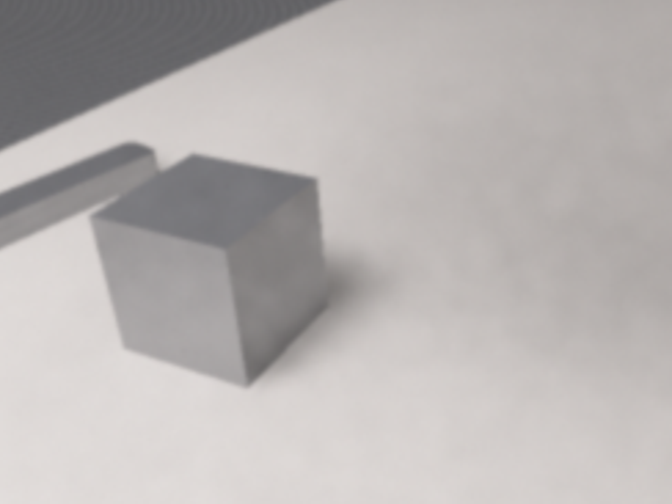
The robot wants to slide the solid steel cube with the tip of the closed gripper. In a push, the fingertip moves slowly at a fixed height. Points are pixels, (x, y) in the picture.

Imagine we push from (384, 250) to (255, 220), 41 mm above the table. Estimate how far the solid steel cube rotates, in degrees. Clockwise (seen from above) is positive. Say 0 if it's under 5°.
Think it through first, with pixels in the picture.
In the picture, it goes mostly left.
The center of mass is at (218, 265). Projected to the push's height, it's at (211, 224).
The push's line passes above the center of mass.
Pushing left, above the center of mass, turns it counterclockwise.
Answer: -8
